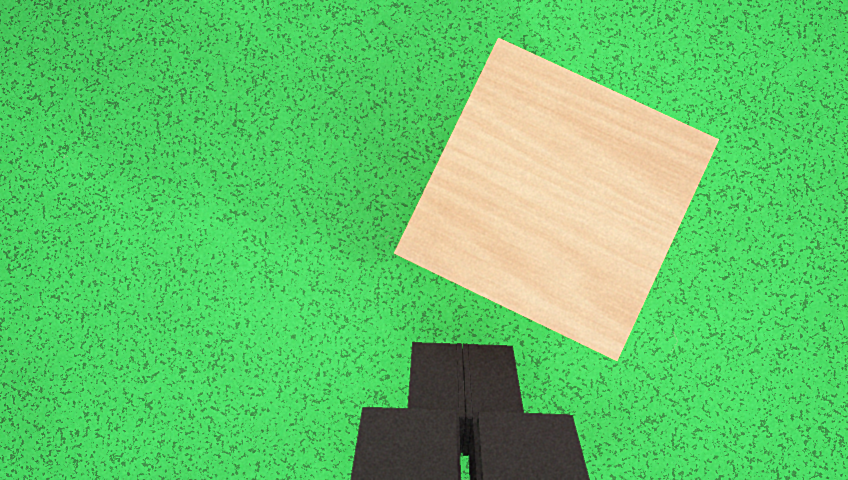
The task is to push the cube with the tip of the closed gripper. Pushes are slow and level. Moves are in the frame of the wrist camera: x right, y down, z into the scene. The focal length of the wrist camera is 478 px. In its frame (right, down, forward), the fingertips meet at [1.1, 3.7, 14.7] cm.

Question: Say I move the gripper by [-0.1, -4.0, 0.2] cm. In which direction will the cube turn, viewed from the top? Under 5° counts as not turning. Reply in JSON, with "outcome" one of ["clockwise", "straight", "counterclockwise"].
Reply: {"outcome": "clockwise"}

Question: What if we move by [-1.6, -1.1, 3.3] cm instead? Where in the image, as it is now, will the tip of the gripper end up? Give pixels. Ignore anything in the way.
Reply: [410, 311]
